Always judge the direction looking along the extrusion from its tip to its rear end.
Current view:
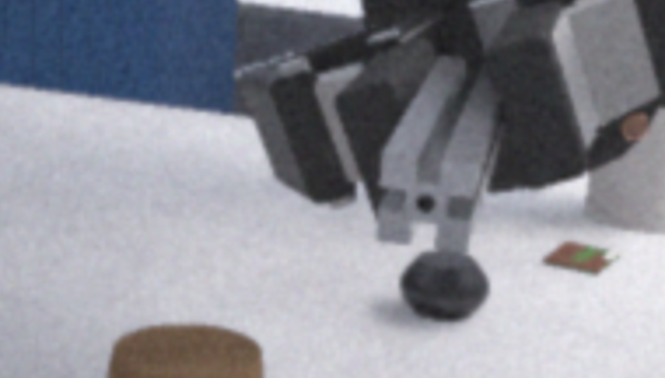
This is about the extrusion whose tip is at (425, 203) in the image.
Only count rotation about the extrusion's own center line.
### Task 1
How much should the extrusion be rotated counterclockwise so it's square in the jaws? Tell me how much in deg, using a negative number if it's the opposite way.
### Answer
24
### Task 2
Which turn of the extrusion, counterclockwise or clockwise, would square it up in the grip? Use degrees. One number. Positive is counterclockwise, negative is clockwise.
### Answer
24
